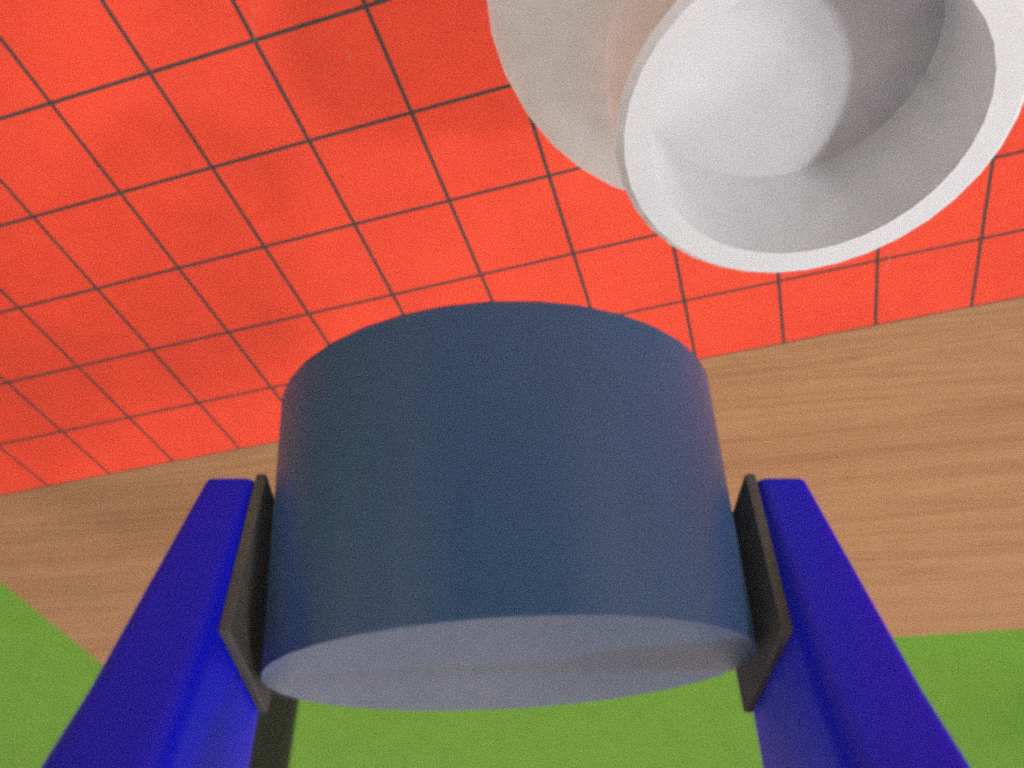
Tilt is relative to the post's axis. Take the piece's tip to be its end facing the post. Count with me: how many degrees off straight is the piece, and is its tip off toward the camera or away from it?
13 degrees, toward the camera.
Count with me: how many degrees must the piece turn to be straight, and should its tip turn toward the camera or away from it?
13 degrees, away from the camera.
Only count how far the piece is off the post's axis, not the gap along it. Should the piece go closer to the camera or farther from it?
Closer
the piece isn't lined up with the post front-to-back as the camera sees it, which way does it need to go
forward, toward the camera
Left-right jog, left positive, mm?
-41.3 mm
